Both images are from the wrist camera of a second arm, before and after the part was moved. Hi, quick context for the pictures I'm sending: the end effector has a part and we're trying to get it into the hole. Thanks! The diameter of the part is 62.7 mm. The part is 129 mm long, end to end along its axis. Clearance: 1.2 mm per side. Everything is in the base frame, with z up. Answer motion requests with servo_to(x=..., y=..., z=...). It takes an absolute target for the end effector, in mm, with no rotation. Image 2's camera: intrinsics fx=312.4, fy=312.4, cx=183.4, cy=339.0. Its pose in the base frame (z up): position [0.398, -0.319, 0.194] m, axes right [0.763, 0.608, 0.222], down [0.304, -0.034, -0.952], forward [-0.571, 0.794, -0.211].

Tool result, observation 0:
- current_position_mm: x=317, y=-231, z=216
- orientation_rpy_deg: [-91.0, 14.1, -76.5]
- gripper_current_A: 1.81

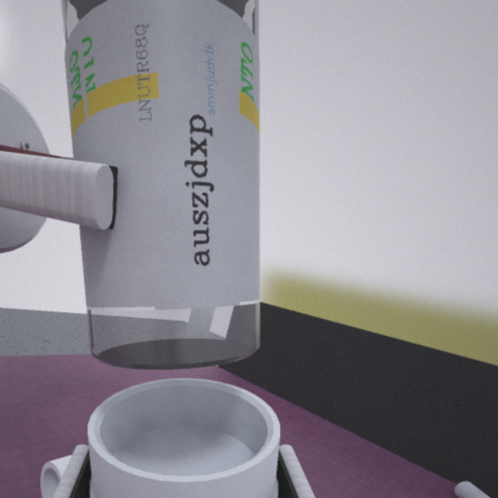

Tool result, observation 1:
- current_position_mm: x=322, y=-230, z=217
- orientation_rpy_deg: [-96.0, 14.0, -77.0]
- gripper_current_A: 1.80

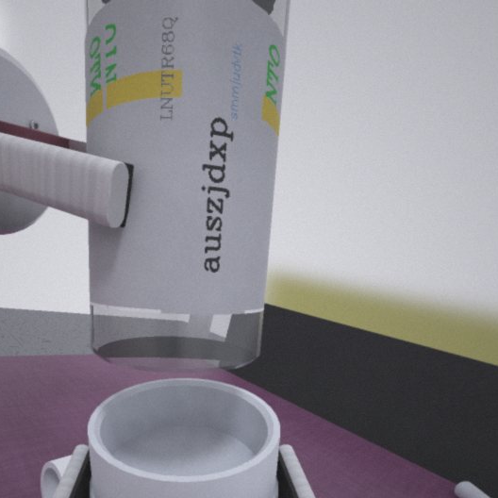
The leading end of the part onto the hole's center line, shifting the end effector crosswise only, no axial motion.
servo_to(x=326, y=-231, z=217)
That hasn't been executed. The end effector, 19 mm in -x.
servo_to(x=303, y=-230, z=217)
